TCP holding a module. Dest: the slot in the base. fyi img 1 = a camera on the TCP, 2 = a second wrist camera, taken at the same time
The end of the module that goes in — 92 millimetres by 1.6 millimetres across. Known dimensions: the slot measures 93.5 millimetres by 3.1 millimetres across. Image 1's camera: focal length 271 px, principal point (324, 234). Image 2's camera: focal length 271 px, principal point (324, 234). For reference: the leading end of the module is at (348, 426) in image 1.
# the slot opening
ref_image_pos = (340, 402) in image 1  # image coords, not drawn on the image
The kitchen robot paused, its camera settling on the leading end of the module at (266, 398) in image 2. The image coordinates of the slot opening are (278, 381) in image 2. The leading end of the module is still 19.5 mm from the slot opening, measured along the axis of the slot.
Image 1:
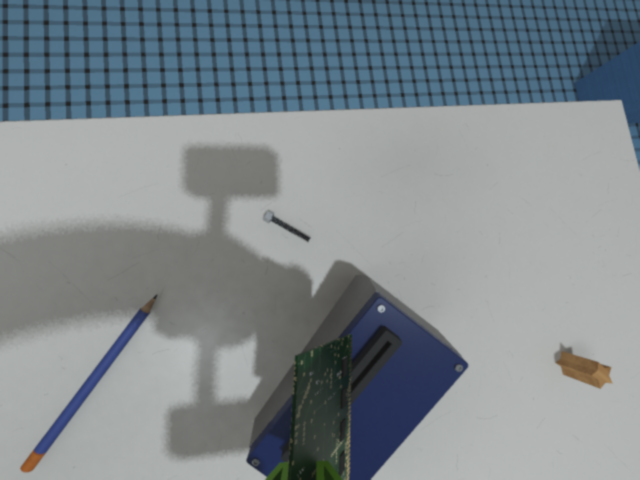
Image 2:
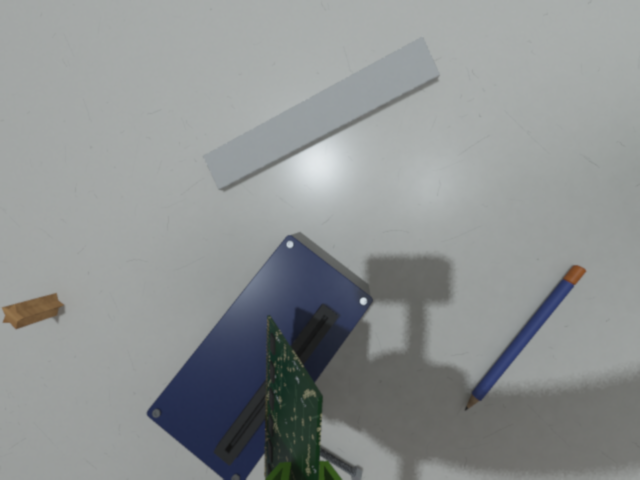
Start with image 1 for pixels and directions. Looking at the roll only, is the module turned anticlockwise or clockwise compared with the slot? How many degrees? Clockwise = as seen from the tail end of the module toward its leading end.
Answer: 39 deg anticlockwise
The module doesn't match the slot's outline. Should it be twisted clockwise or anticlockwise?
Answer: clockwise
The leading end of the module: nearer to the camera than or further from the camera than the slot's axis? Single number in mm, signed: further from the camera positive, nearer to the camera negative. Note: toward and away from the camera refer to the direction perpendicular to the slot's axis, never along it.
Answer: -0.5
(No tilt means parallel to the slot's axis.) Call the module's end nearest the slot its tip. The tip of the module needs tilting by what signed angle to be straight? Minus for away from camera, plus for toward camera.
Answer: +19°
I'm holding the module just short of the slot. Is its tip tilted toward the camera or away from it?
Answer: Away from the camera.
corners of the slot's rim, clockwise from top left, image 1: (386, 342), (390, 345), (295, 459), (291, 456)
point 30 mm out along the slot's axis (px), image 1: (342, 445)
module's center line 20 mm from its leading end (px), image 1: (334, 445)
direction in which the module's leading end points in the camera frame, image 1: [0.42, 0.19, 0.89]
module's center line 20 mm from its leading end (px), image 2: (278, 428)
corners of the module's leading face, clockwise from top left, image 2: (266, 319), (269, 319), (267, 470), (264, 471)
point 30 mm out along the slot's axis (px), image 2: (271, 406)
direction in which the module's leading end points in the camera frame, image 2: [-0.45, -0.15, 0.88]
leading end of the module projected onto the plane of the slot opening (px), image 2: (272, 383)
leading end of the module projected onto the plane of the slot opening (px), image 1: (346, 400)
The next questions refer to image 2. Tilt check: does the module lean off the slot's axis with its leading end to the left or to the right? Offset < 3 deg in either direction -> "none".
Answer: left
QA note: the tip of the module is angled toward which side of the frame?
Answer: Left
